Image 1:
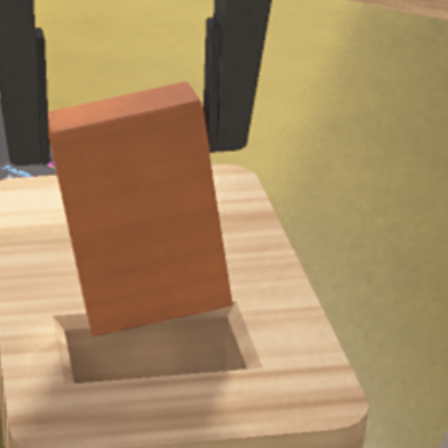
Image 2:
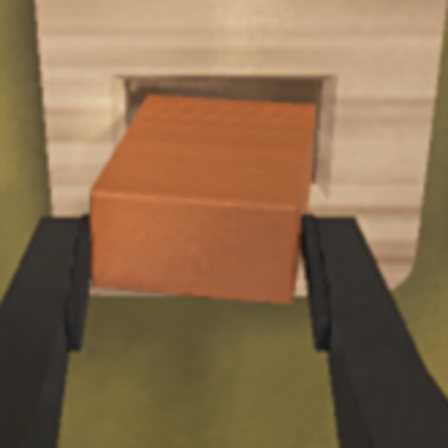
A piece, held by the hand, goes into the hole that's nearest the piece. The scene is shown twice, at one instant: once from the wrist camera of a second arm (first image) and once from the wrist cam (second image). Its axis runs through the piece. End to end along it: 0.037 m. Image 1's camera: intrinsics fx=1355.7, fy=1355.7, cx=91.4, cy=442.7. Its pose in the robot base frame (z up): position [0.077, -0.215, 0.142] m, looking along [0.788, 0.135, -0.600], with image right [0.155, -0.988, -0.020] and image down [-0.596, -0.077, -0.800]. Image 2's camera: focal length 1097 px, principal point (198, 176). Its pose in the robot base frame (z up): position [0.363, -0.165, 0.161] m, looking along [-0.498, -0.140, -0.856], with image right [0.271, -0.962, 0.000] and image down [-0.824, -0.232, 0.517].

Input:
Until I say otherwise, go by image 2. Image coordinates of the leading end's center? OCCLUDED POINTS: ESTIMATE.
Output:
(230, 140)
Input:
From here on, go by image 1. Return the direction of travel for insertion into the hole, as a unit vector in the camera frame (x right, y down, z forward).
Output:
[0.02, 0.80, 0.60]
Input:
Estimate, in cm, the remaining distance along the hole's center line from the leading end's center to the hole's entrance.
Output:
0.53 cm
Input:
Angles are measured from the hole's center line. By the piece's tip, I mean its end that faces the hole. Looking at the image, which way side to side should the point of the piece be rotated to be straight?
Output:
Left
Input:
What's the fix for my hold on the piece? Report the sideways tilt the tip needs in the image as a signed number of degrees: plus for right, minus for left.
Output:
-10.1°
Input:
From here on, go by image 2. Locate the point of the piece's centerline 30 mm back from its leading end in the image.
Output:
(200, 224)
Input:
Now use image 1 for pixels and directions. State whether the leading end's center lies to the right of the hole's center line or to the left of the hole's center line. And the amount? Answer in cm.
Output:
Right, 0.05 cm
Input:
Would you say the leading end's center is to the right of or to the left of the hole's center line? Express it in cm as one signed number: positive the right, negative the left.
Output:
0.05
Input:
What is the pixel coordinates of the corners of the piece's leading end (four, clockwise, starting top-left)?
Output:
(87, 308), (217, 279), (230, 306), (94, 336)
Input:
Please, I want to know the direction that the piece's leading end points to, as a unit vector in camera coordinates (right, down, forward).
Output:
[0.19, 0.85, 0.49]
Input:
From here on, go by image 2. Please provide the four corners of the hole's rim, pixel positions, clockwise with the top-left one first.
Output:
(123, 85), (324, 85), (317, 190), (127, 190)
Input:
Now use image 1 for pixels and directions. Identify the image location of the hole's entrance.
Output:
(154, 341)
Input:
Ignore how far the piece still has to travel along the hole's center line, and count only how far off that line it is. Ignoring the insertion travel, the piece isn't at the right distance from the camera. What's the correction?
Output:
Bring it closer to the camera.
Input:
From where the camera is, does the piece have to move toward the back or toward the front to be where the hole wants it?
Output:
front
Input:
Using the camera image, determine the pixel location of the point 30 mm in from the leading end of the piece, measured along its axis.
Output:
(127, 147)
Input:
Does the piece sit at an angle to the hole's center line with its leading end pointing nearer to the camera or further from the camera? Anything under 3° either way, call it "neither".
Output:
Nearer
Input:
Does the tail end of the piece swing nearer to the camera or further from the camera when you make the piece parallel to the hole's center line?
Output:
Nearer
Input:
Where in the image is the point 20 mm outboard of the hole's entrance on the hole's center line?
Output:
(154, 242)
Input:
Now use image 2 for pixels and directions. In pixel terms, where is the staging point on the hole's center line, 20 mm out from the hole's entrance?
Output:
(225, 208)
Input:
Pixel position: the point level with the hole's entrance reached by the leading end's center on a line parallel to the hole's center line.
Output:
(229, 124)
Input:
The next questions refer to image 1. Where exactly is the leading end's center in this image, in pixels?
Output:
(157, 307)
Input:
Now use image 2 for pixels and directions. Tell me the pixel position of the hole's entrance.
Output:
(222, 139)
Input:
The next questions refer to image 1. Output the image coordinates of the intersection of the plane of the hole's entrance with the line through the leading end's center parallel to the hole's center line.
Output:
(157, 332)
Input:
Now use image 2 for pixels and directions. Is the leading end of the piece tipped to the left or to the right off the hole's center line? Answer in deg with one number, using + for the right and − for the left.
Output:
8.5
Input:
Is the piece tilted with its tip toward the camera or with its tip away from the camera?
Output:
It's tilted 8.5° with its tip away from the camera.
